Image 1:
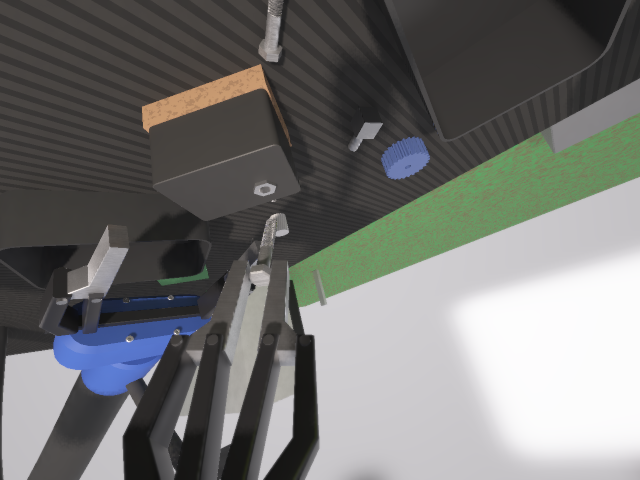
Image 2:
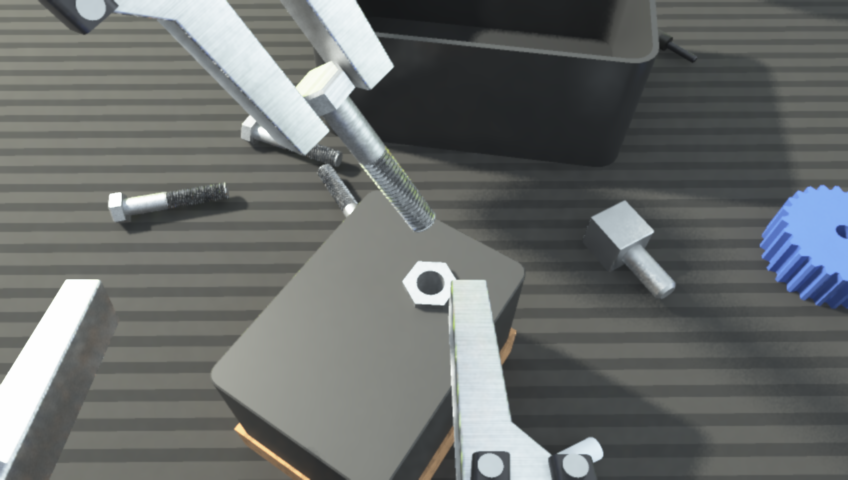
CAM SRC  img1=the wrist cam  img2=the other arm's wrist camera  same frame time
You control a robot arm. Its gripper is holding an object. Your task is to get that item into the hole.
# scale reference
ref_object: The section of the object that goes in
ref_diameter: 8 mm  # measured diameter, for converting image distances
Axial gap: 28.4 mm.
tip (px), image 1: (272,222)
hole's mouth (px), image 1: (265,189)
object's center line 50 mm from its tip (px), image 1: (260,278)
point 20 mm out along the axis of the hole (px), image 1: (270,214)
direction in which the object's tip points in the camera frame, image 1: [0.00, -0.68, 0.73]
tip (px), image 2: (423,222)
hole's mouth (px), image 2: (430,282)
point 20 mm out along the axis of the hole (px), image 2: (432,246)
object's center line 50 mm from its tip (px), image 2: (317,82)
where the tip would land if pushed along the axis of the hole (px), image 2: (422,275)
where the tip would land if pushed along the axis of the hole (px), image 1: (264,187)
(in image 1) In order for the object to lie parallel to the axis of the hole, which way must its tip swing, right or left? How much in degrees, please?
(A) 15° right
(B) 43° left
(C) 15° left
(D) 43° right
C
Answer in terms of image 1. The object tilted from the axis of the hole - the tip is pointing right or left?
right
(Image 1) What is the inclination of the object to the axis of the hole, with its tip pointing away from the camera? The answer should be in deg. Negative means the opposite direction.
28
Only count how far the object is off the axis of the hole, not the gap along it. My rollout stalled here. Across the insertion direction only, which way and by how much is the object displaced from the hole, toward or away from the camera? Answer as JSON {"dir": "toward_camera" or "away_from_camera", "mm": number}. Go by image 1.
{"dir": "toward_camera", "mm": 4}
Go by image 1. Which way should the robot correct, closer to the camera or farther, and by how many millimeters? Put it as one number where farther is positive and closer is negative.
+4 mm
